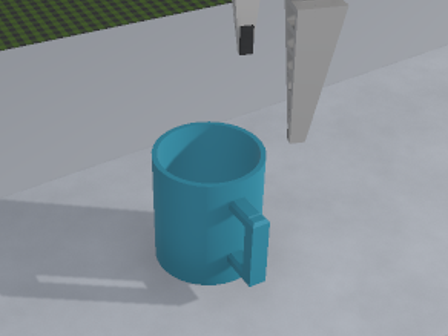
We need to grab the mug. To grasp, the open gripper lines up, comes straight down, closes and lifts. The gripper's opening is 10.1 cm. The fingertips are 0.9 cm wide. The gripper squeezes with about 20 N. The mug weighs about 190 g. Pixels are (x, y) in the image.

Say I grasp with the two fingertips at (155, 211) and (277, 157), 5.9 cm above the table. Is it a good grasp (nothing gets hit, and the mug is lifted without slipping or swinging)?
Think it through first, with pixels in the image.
Way in: clear.
The fingers overlap it by 2.3 cm from their tips.
Width at the pads: 7.3 cm
Once gripped, the pads press on it head-on.
Weight: about 190 g
Center of mass: (212, 215), 0.1 cm horizontally from the middle of where it's gripped
The pads can hold that.
Answer: Yes.
